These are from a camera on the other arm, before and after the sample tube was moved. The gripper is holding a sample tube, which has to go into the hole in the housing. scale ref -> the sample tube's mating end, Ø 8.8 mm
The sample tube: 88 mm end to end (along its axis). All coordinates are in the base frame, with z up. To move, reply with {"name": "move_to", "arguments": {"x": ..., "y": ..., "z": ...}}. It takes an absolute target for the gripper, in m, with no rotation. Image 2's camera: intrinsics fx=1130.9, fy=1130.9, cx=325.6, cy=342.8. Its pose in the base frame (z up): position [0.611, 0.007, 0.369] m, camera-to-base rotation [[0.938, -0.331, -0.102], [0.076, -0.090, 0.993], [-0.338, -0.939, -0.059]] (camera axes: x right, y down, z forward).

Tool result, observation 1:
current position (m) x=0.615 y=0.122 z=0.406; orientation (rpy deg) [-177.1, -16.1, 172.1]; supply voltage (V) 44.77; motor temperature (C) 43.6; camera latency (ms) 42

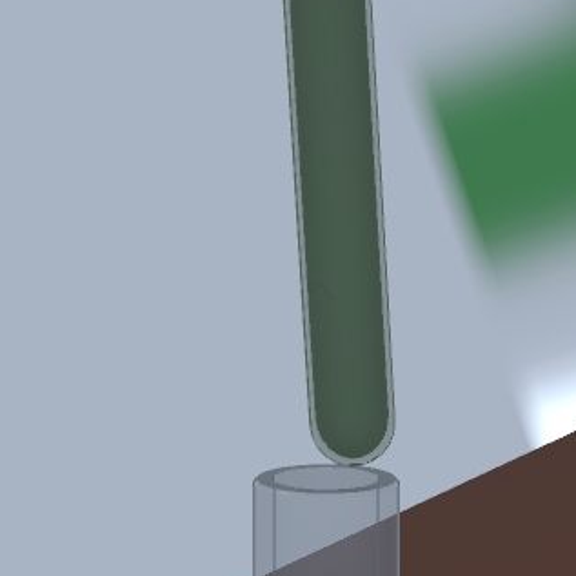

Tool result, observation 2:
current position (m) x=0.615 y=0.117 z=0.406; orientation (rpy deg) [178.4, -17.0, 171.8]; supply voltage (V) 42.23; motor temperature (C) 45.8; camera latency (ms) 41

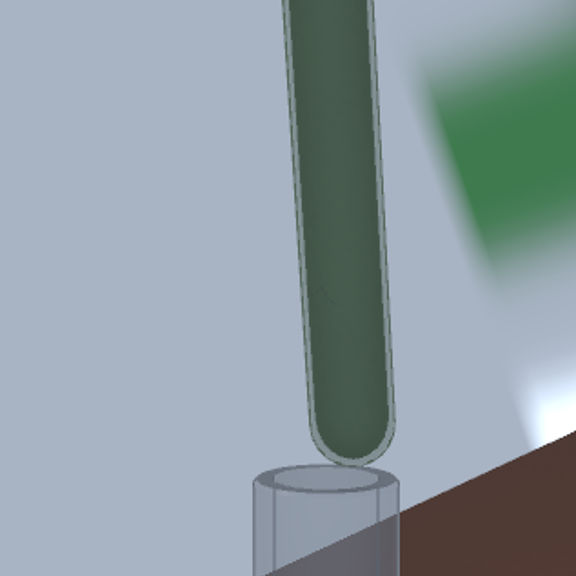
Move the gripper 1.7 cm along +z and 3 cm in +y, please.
{"name": "move_to", "arguments": {"x": 0.615, "y": 0.147, "z": 0.423}}
